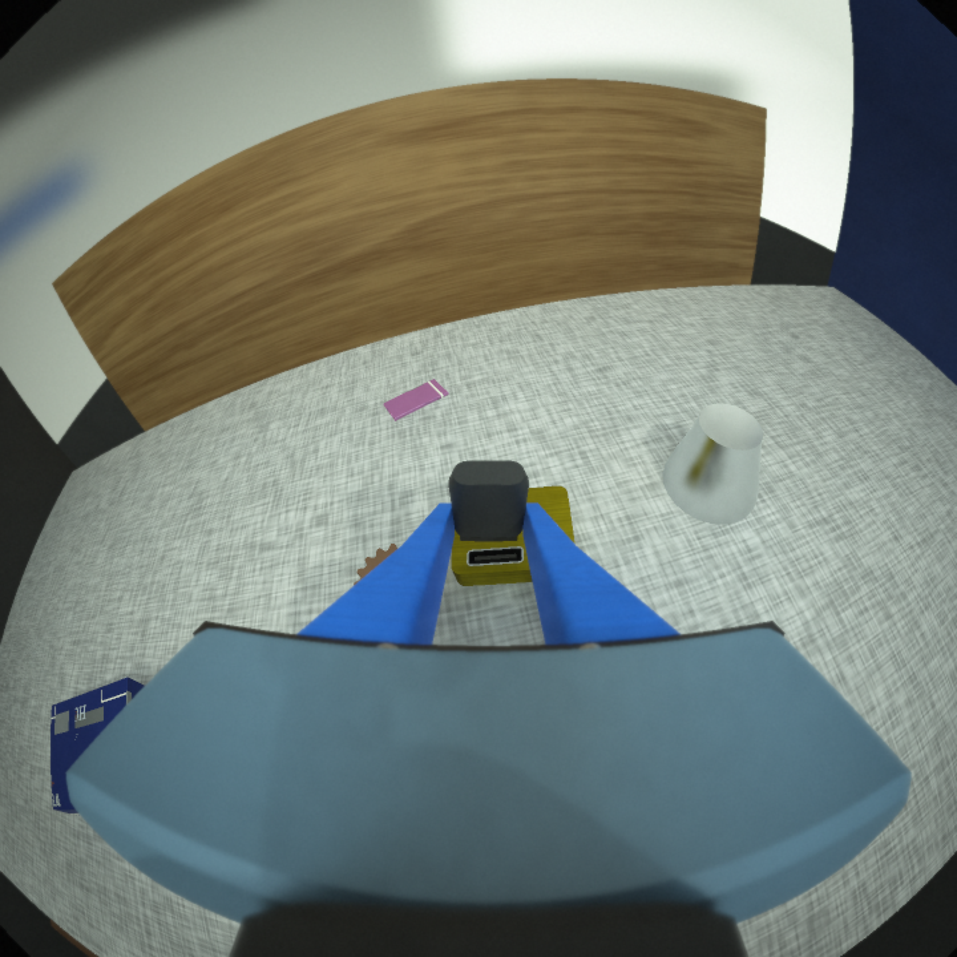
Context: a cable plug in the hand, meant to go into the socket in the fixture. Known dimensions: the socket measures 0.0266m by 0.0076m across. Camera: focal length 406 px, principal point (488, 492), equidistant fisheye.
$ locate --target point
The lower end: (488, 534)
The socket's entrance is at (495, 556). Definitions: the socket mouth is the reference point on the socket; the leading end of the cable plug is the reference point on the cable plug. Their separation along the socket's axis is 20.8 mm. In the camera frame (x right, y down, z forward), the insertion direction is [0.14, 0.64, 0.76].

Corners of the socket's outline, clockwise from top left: (468, 551), (521, 547), (522, 560), (468, 564)
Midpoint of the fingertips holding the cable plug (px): (488, 519)
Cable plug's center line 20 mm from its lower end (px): (488, 511)
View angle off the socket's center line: 32 degrees
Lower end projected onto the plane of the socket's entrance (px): (494, 558)
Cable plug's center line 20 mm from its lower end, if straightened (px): (481, 507)
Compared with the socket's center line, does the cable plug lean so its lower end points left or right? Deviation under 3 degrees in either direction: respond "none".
Left
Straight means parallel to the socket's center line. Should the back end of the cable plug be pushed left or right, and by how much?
Left, 7°
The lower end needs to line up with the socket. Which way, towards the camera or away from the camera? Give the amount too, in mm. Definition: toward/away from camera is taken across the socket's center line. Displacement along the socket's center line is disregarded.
1.0 mm away
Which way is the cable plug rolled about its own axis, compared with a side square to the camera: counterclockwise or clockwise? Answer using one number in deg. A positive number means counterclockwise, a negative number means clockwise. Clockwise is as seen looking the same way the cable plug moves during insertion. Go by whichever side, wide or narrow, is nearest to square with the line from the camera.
0
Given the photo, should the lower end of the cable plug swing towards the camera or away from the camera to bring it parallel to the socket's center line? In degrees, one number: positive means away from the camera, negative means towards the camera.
-7
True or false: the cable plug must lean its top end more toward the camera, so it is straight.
False
